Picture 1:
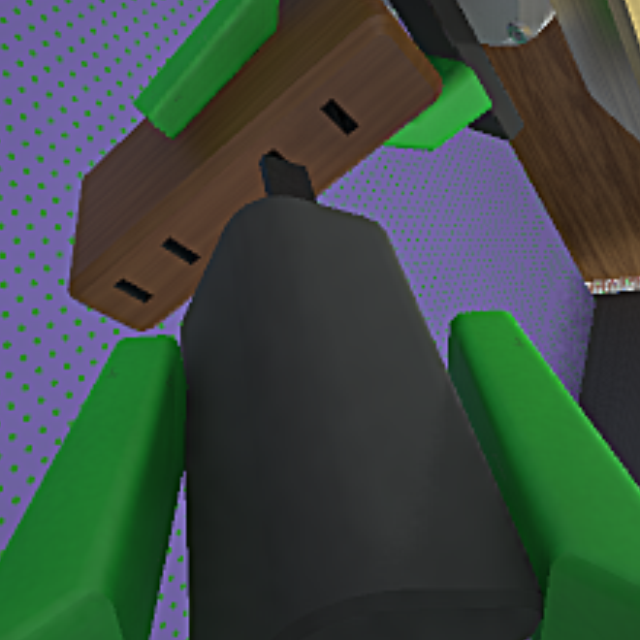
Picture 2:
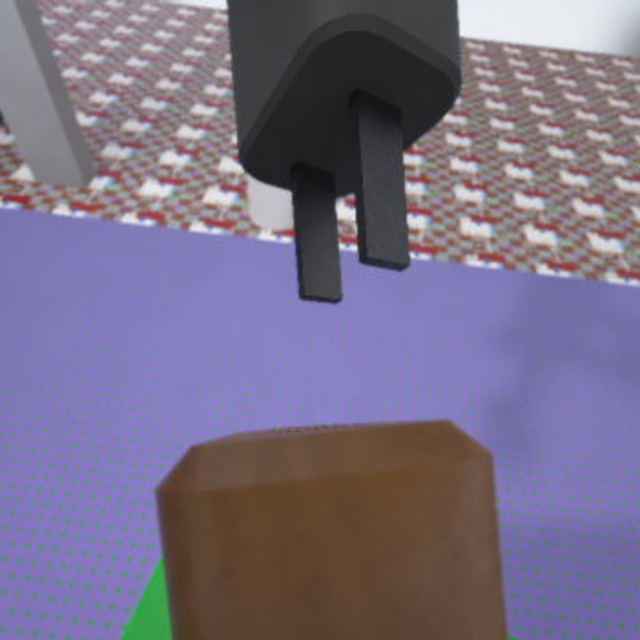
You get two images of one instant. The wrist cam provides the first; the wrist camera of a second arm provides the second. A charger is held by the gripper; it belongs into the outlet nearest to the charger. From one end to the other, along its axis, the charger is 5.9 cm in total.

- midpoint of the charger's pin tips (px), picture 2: x=349, y=286
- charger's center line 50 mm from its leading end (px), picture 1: x=341, y=559
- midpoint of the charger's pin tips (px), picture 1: x=264, y=199
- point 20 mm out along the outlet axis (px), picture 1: x=338, y=216
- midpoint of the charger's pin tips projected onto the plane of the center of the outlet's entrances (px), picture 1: x=249, y=136

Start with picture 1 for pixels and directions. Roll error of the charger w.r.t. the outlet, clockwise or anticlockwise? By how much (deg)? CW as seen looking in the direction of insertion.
anticlockwise, 25°

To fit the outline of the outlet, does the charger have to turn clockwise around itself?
yes

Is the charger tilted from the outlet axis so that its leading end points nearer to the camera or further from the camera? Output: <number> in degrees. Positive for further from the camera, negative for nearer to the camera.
1

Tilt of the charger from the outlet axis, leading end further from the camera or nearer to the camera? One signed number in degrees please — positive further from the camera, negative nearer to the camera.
1
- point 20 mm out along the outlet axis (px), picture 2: x=286, y=241
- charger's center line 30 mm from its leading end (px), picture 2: x=333, y=37
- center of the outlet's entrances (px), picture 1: x=310, y=142

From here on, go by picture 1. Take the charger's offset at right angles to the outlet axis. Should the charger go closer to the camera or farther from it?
Farther

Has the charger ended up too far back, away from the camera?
No

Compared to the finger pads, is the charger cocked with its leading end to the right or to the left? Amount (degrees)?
left, 8°

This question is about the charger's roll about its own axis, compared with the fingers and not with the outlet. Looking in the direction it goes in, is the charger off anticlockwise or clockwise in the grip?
clockwise

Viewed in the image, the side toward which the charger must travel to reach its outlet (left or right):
Right

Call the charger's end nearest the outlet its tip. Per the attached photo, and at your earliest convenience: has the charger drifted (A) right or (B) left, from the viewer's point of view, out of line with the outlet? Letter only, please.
B
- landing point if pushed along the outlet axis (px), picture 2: x=362, y=422
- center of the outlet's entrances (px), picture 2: x=304, y=429
